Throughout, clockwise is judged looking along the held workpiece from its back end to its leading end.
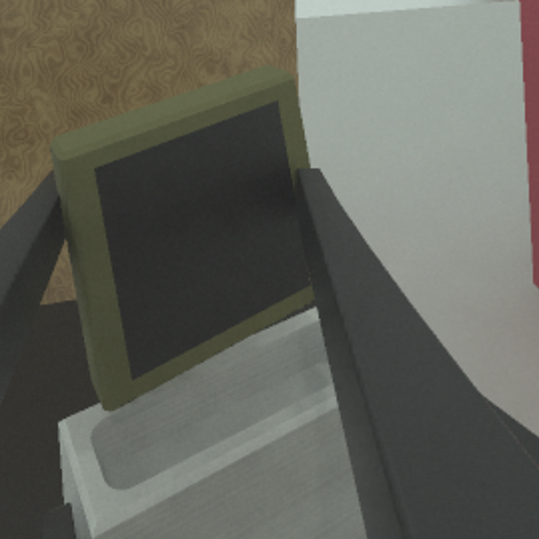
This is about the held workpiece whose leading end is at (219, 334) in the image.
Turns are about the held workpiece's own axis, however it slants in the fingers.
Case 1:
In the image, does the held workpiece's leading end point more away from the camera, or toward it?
Away
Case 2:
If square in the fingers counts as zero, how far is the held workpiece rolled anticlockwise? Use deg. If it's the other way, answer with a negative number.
26
